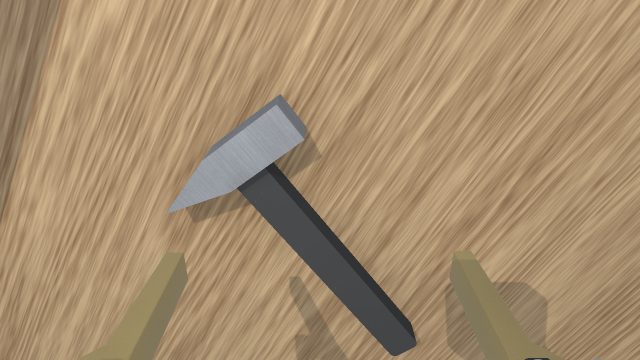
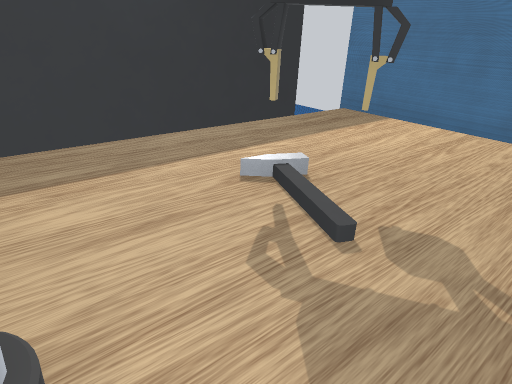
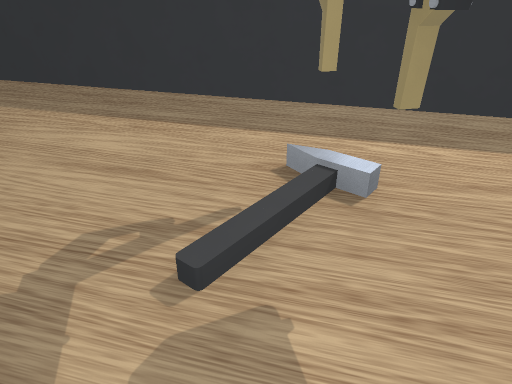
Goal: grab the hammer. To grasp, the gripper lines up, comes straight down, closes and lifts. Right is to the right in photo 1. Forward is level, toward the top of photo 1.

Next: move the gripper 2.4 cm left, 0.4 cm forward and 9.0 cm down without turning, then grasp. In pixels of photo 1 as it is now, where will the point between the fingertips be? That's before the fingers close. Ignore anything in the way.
(276, 164)

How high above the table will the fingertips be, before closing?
0.6 cm

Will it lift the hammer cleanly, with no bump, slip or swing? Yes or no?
Yes
